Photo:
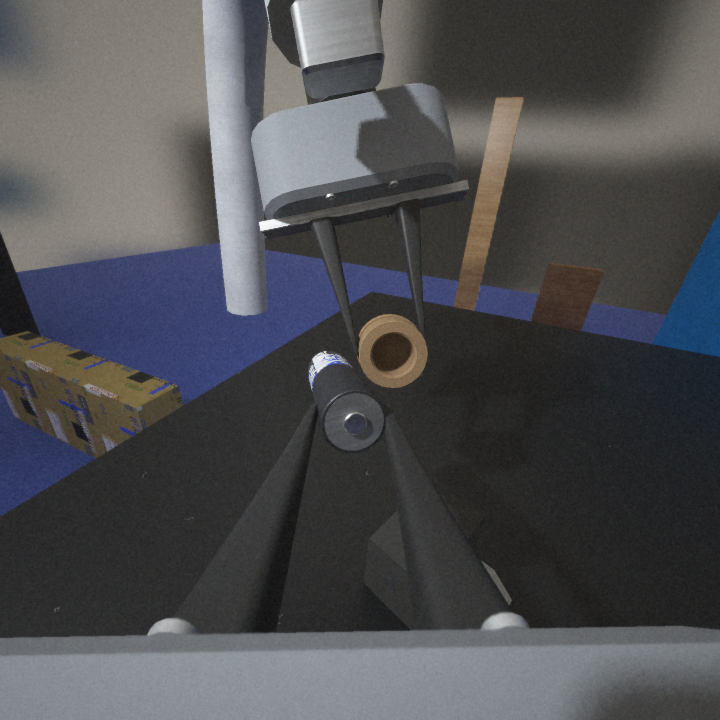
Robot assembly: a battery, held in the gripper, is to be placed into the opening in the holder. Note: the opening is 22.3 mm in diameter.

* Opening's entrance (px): (393, 355)
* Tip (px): (328, 371)
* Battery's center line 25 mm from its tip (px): (335, 384)
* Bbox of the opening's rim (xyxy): [372, 334, 414, 375]
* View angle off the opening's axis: 13 deg
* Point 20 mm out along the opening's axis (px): (398, 363)
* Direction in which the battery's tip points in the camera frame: [-0.20, -0.20, 0.96]
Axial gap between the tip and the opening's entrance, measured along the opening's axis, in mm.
Can't tell exactly from nearly end-on: probably 0 to 9 mm. A side view would settle it.
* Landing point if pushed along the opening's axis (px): (329, 368)
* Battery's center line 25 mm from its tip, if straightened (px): (324, 384)
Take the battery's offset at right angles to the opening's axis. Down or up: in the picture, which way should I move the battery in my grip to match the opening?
up
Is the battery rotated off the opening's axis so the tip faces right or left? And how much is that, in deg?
Left, 11 deg
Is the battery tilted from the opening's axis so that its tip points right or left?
Left
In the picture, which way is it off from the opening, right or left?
left
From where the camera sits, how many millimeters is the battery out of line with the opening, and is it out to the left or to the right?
33.7 mm, to the left
